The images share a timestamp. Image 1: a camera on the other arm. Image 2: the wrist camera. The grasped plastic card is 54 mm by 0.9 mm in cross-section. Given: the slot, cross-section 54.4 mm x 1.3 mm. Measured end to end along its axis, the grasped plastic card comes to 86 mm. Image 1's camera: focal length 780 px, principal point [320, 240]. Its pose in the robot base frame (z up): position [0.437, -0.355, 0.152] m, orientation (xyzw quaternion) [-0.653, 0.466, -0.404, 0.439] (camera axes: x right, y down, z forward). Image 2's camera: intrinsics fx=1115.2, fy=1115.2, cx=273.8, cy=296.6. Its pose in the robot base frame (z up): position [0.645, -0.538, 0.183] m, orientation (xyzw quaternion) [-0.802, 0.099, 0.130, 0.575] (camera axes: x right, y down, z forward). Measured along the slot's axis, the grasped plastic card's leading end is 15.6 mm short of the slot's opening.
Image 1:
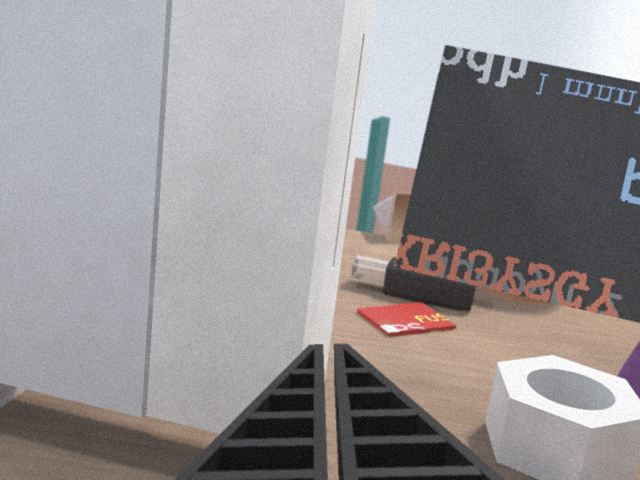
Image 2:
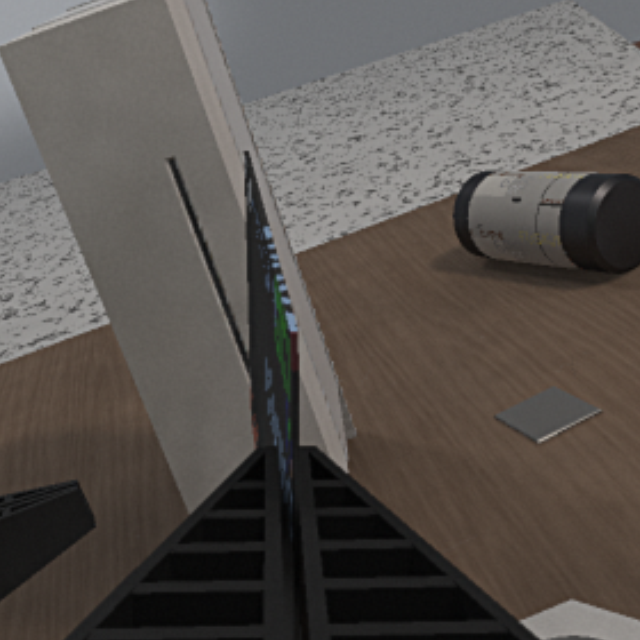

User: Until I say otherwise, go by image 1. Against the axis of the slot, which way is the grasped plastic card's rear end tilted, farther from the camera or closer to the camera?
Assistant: farther
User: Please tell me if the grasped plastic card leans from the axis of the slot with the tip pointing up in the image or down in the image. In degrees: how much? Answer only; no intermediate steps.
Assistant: up, 3°
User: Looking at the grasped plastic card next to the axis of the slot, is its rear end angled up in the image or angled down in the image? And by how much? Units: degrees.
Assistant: down, 3°
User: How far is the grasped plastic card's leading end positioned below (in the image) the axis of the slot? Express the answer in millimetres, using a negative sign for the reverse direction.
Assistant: -2.9
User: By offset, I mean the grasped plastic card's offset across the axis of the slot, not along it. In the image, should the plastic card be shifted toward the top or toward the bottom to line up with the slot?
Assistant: Toward the bottom
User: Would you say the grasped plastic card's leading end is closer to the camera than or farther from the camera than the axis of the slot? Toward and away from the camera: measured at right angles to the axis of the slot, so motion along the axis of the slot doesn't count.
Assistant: farther
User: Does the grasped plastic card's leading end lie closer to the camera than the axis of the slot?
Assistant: no
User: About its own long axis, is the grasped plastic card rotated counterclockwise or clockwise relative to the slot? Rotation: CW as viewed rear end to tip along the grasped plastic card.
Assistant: clockwise
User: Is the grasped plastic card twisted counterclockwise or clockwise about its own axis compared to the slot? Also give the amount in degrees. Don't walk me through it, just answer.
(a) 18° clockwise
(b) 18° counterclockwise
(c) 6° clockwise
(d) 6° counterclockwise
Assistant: a
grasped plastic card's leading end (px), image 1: [419, 155]
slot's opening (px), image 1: [347, 156]
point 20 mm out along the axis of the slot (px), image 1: [433, 170]
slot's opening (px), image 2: [217, 285]
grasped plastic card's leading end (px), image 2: [249, 291]
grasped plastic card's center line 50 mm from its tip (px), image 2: [271, 408]
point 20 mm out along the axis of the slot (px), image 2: [213, 318]
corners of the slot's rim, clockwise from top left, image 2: [169, 166], [175, 164], [262, 396], [256, 398]
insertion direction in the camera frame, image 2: [-0.01, -0.32, 0.95]
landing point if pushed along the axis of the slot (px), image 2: [250, 266]
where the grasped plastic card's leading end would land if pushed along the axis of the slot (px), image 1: [355, 145]
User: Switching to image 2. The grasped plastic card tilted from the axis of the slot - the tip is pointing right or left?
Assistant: left
